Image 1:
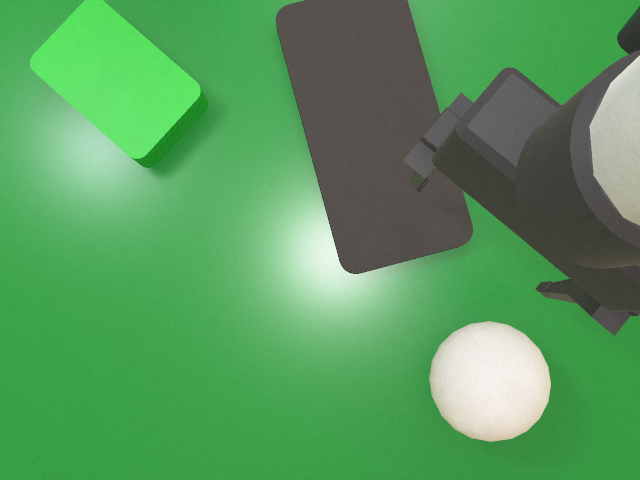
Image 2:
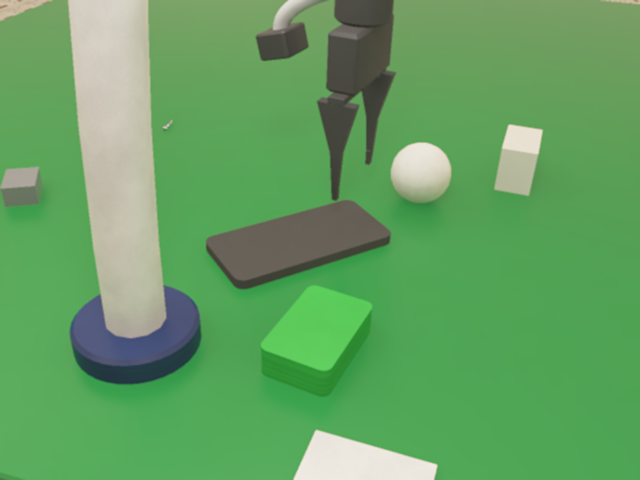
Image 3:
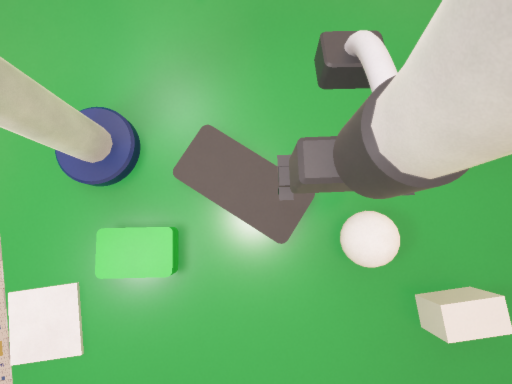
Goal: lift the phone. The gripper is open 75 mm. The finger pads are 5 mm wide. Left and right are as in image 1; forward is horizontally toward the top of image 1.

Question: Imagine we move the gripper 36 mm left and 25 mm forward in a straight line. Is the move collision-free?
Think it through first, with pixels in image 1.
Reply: Path of the gripper's tip: [479, 237] to [408, 188]
Height above the table: 30 mm to 30 mm
Nothing is in the way.
Answer: Yes
